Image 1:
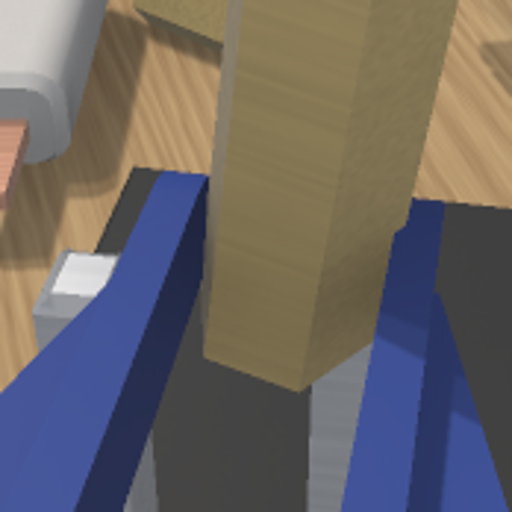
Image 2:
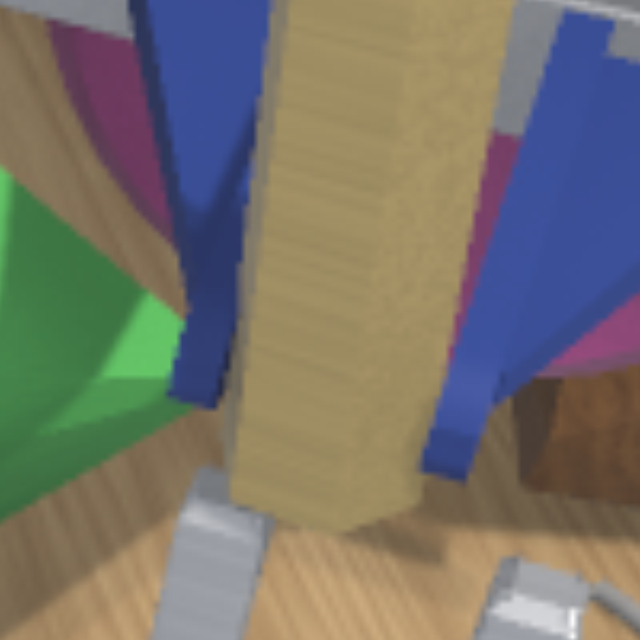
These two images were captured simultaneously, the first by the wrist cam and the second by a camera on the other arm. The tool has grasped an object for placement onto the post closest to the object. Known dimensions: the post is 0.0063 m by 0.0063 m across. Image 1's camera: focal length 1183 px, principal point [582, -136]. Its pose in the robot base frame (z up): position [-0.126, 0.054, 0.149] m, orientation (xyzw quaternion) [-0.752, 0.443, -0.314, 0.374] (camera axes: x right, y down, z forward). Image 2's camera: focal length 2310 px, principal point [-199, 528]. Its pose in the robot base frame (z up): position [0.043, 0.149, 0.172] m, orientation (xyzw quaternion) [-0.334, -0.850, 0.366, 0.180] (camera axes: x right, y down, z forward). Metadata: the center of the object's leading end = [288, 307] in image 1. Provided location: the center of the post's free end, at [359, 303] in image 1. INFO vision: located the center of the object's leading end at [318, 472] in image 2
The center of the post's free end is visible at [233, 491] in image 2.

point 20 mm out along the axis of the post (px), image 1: [370, 126]
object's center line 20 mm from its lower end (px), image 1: [318, 128]
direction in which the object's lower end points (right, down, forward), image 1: [-0.23, 0.82, 0.52]
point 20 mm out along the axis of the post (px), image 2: [290, 263]
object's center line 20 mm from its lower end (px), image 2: [354, 233]
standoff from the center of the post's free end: 1.9 mm
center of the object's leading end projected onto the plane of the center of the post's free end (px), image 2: [312, 492]
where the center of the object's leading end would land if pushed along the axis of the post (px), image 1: [288, 322]
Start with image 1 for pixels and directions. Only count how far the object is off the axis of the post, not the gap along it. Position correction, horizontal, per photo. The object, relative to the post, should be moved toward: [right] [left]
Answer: Right
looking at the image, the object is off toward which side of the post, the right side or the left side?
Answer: the left side
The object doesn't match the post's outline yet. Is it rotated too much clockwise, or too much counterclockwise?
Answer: It's rotated too much clockwise.
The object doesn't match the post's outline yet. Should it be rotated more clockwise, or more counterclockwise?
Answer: It should be rotated more counterclockwise.
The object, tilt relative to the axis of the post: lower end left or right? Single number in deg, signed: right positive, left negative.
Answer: -5
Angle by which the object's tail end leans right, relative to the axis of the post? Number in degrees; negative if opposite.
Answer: 5
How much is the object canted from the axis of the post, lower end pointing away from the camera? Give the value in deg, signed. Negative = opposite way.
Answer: 1
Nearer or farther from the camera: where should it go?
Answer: farther
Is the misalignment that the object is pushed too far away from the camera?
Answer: No
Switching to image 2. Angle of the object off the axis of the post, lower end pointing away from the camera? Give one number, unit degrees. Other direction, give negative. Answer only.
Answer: -1
